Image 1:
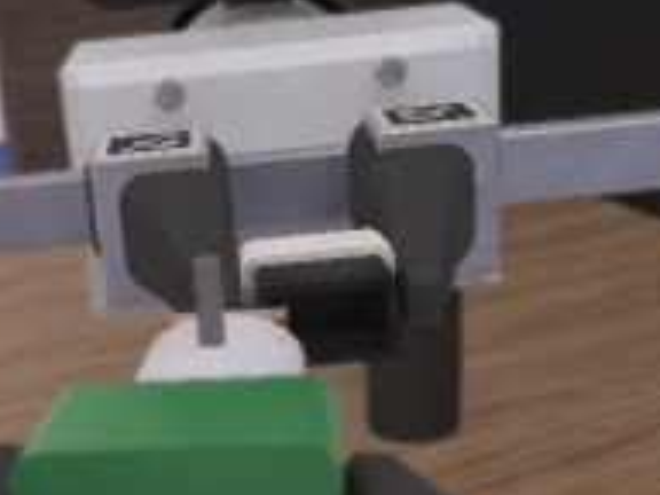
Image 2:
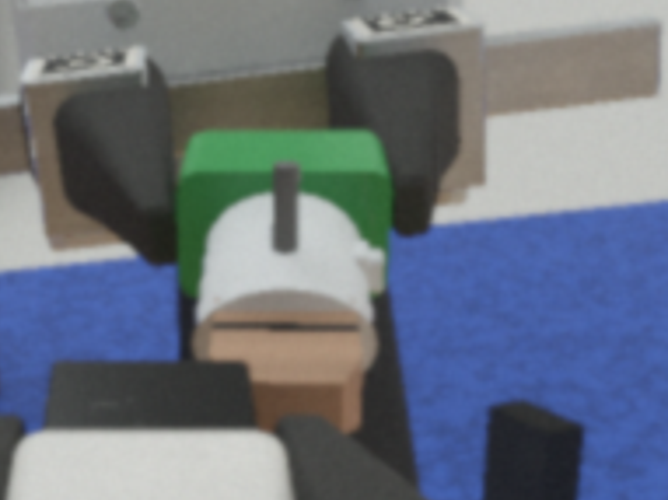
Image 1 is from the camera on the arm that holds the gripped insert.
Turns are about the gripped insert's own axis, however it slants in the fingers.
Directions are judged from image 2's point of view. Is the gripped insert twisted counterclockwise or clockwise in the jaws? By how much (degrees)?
5° clockwise
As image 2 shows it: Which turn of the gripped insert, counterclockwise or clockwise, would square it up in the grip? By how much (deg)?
5° counterclockwise
